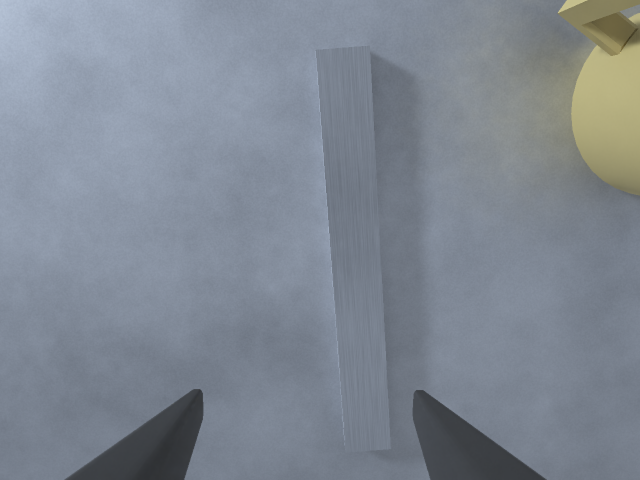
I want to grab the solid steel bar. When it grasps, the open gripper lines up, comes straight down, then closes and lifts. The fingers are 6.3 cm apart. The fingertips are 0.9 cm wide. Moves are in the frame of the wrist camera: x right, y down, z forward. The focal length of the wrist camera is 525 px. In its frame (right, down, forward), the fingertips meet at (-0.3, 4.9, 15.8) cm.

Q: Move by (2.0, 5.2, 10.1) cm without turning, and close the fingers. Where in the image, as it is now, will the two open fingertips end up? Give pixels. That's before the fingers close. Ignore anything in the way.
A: (288, 445) and (416, 445)

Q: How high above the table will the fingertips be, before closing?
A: 0.8 cm

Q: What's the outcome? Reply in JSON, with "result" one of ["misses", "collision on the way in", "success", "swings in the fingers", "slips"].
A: {"result": "swings in the fingers"}

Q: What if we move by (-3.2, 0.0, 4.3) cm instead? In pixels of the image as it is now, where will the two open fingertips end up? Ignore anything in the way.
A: (144, 368) and (310, 368)

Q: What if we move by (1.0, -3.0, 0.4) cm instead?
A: (237, 300) and (441, 301)

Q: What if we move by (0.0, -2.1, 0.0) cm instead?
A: (203, 333) and (412, 334)

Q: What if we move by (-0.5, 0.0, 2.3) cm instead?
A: (203, 382) and (386, 382)

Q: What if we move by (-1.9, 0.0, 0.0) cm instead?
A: (140, 403) and (350, 404)

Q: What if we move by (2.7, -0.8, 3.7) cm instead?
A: (297, 350) and (467, 351)
